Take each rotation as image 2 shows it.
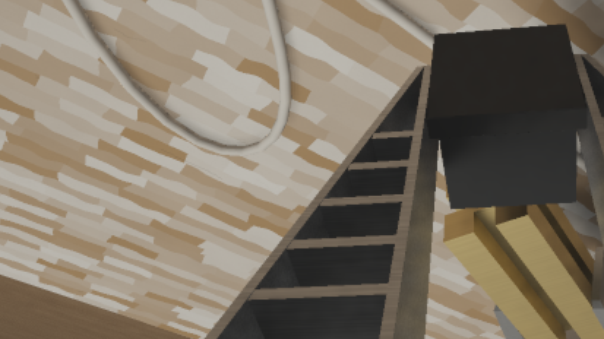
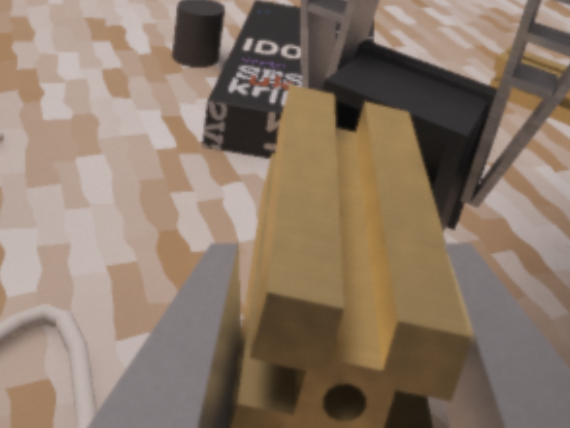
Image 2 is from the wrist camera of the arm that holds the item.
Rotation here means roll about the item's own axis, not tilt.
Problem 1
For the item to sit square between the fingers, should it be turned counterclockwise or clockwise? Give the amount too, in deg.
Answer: 14.1° counterclockwise

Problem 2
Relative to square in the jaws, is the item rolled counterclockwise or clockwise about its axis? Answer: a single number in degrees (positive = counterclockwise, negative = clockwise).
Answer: -14.1
